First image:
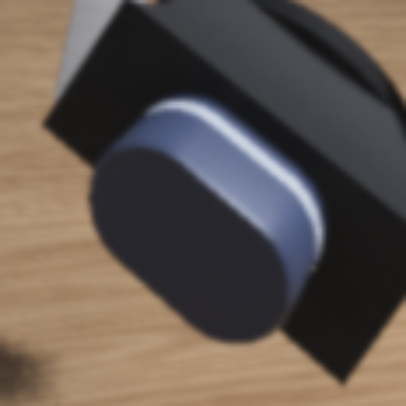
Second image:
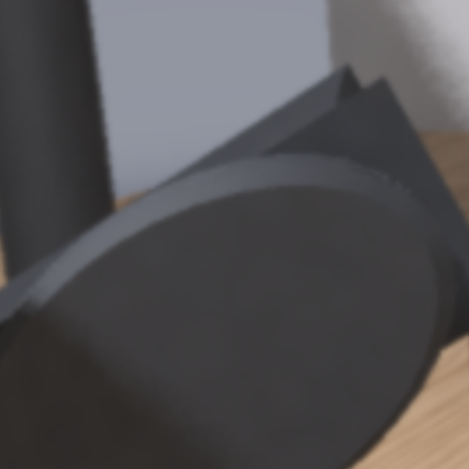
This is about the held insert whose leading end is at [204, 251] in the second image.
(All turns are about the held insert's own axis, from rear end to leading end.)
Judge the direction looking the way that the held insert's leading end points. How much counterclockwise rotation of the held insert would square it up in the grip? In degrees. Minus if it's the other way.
-32
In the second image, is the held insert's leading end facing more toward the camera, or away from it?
Away
